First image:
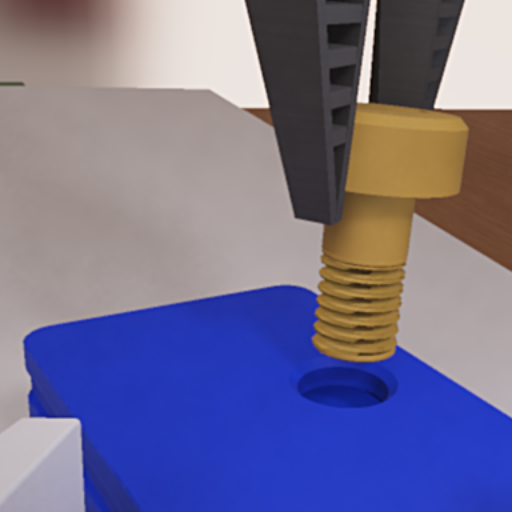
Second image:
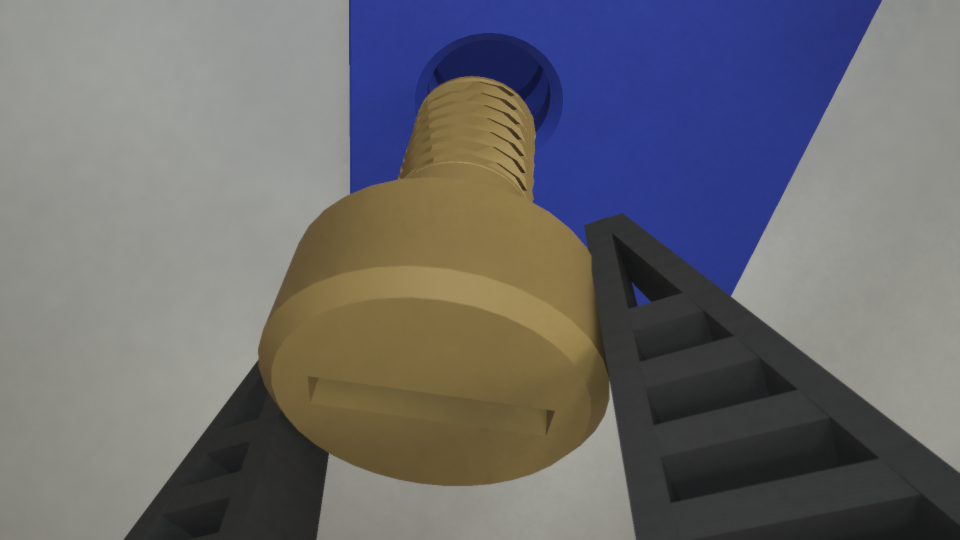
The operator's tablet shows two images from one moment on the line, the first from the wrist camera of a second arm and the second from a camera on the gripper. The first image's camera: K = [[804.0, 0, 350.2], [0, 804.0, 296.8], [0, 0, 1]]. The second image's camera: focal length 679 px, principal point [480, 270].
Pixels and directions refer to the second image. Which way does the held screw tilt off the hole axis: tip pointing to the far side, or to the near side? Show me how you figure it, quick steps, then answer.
Tip at [475, 128]
50 mm back along its center line: [435, 374]
If it were straight, that would be at [473, 362]
The difference has a component of 13.5 px to the far side
At about 5.91 px/mm, that's 13.5 / 5.91 = 2.3 mm
Its back end leans asin(2.3 / 50) = 3° that way, so its tip points to the near side
Answer: Near side

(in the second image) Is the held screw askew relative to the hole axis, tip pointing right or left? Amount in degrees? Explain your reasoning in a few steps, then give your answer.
Tip at [475, 128]
50 mm back along its center line: [435, 374]
If it were straight, that would be at [473, 362]
The difference has a component of 38.3 px left
At about 9.09 px/mm, that's 38.3 / 9.09 = 4.2 mm
Its back end leans asin(4.2 / 50) = 5° that way, so its tip points right
Answer: Right, 5°

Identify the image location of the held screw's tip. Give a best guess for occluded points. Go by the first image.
[353, 347]

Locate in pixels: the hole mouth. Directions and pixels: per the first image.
[343, 380]

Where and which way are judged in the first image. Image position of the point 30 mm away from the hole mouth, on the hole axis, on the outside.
[353, 259]

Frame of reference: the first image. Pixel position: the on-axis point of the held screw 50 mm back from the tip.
[378, 129]

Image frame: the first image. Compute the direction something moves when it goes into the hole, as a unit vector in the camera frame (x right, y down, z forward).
[-0.07, 0.92, 0.38]

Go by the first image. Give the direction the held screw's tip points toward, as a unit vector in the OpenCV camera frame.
[-0.11, 0.95, 0.29]

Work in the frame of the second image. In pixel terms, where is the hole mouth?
[488, 105]

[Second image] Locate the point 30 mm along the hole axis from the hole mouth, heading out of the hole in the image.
[490, 209]

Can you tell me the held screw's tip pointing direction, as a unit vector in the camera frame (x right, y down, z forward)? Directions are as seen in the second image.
[0.08, -0.70, 0.71]

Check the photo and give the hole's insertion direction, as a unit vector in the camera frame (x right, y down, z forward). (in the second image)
[0.00, -0.67, 0.75]

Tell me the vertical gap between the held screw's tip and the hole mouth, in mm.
7.9 mm

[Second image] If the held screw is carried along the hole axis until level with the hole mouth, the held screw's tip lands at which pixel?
[475, 104]

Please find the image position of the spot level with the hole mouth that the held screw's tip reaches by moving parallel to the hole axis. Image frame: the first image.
[351, 378]
